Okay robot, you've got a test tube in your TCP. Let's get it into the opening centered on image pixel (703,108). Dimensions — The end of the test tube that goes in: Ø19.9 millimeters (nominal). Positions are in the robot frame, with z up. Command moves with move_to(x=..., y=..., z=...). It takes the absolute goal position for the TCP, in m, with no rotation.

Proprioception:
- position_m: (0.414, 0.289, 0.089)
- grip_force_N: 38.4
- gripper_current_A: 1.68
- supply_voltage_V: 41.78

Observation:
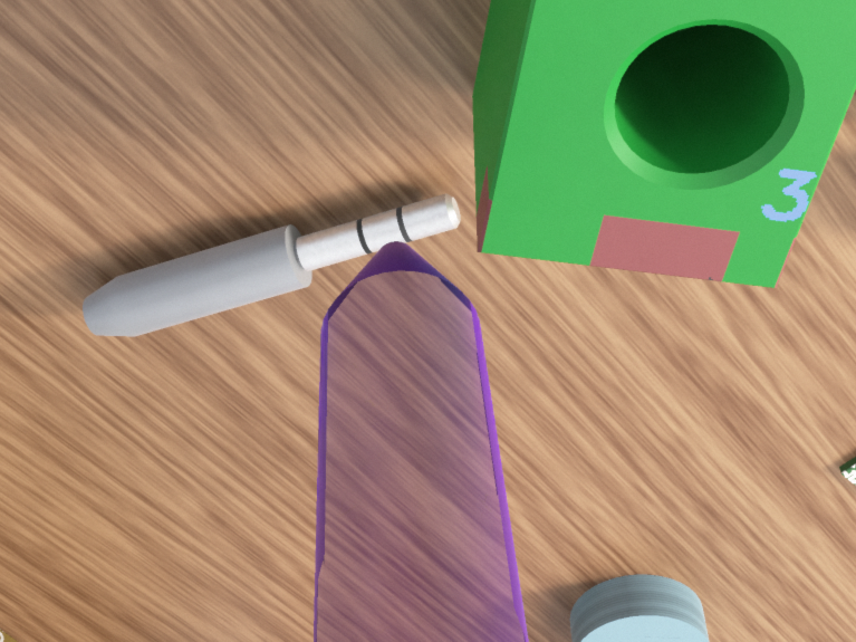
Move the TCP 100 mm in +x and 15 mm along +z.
move_to(x=0.514, y=0.289, z=0.104)

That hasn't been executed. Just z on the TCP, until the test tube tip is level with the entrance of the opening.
move_to(x=0.414, y=0.289, z=0.082)

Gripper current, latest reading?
1.68 A
